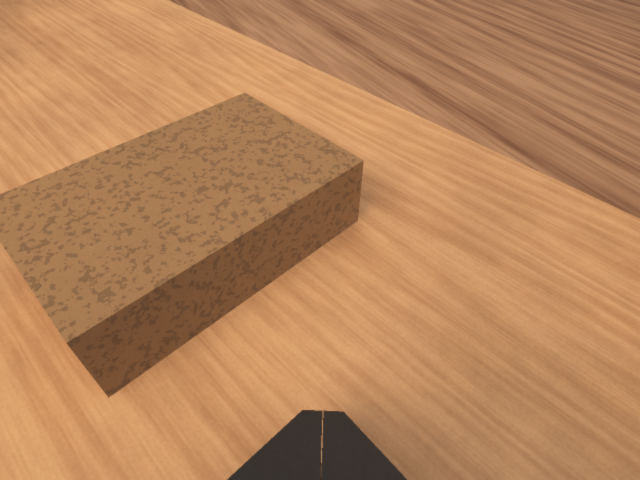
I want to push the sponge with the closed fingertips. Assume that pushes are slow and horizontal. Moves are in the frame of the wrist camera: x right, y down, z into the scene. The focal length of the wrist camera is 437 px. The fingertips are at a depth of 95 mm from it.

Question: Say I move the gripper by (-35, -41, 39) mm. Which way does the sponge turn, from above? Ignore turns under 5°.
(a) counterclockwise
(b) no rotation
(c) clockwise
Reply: b
